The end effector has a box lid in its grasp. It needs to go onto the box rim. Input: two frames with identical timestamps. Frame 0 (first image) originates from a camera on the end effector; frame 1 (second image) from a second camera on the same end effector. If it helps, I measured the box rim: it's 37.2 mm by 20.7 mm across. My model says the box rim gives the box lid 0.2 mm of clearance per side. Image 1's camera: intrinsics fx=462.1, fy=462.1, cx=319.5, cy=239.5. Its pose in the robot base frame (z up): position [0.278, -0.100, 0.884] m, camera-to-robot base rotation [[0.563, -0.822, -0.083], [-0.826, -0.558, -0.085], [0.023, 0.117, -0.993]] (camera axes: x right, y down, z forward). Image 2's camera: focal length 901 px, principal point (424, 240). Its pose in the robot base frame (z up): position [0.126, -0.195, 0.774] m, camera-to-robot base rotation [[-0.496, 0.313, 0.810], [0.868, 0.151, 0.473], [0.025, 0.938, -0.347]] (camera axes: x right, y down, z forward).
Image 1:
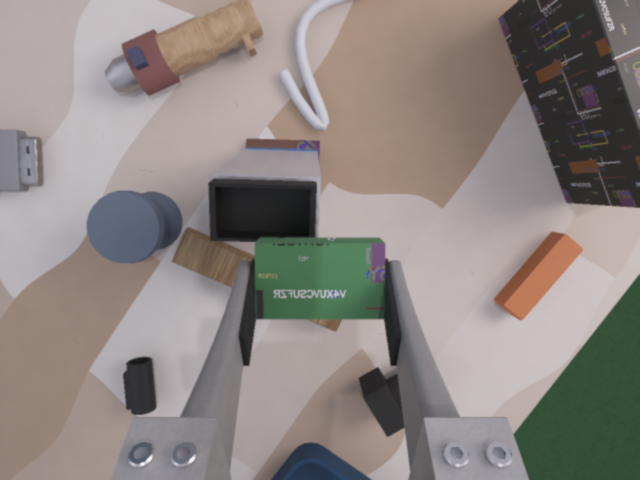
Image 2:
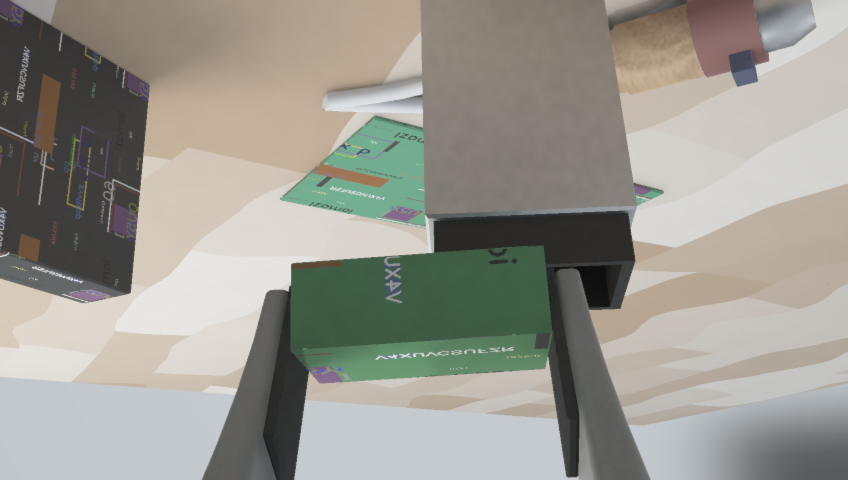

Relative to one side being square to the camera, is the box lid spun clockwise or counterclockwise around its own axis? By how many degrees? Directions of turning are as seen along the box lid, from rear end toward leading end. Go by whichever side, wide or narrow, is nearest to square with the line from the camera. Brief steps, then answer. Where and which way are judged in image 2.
Across its leading end, its midline runs from (306, 286) to (540, 269)
Square to the camera, that would run from (304, 283) to (539, 272)
So it's rolled about 4° counterclockwise
Final answer: counterclockwise, 4 deg

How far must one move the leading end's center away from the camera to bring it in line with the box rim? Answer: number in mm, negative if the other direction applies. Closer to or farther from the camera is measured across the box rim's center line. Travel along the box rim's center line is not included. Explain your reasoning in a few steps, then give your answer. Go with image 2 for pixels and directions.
Image 2: leading end at (422, 277), box rim at (531, 289)
Image 1: leading end at (320, 272), box rim at (262, 213)
Let g be the gap along the axis, d the offset away from image 2's camera, and s the offset to the right in image 2
s ≈ -20.0 mm
In image 2 it looks -3.6 mm out along the axis: 0.9 g + 0.44 d + 0.03 s = -3.6
In image 1 it looks 10.5 mm out along the axis: 0.25 g - 0.88 d + 0.4 s = 10.5
Solving: g = 6.1 mm, d = -19.3 mm
Final answer: 19.3

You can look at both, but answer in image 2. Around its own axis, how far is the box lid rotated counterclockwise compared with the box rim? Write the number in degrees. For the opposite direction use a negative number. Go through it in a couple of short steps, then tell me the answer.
Across its leading end, its midline runs from (306, 286) to (540, 269)
Matched to the box rim, that would run from (305, 284) to (540, 270)
So it's rolled about 2° counterclockwise
Final answer: 2

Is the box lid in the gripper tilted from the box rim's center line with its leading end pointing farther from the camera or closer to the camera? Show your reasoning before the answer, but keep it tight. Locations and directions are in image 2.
If it were straight, the box lid would be seen about 62° from end-on
It's seen about 71° from end-on
Its rear end leans 71 - 62 = 9° farther from the camera, so its leading end points closer to the camera
Final answer: closer

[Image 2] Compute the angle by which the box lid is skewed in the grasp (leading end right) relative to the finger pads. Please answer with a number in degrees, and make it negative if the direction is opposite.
0

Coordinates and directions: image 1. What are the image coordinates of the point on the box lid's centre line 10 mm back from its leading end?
(319, 278)

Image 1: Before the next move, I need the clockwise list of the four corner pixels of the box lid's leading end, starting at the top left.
(260, 237), (379, 237), (378, 306), (261, 306)

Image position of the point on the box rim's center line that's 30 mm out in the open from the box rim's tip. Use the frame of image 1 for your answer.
(252, 237)

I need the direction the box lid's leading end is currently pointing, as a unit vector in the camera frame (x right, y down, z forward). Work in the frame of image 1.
[0.00, -0.14, 0.99]

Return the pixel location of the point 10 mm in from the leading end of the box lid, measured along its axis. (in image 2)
(425, 333)

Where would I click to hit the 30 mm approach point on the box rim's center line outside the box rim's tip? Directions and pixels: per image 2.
(544, 439)

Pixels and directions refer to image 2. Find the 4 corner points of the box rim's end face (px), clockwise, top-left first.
(434, 268), (635, 260), (620, 309), (438, 315)

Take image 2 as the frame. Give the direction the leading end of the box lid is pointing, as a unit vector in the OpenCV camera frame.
[-0.05, -0.93, 0.37]

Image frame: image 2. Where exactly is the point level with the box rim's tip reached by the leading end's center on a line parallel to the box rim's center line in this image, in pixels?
(421, 246)

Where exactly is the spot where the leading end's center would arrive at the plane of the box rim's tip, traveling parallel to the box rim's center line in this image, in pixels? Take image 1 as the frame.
(319, 266)

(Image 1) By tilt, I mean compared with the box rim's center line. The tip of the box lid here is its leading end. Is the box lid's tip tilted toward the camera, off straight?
No.

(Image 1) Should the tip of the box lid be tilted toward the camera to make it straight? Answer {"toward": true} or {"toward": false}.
{"toward": true}
